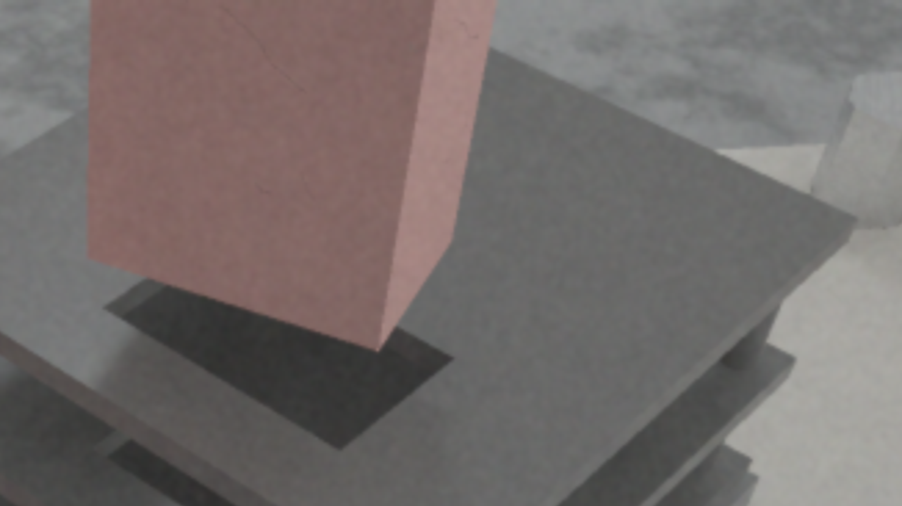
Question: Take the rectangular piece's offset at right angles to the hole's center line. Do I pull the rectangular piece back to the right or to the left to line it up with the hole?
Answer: right

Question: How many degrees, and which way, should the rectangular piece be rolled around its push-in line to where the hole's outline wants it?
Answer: 14° clockwise.

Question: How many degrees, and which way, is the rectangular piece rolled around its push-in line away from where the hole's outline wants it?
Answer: 14° counterclockwise.

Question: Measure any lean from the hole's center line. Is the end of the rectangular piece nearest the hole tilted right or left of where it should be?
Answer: right

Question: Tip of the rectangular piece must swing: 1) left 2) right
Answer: 1
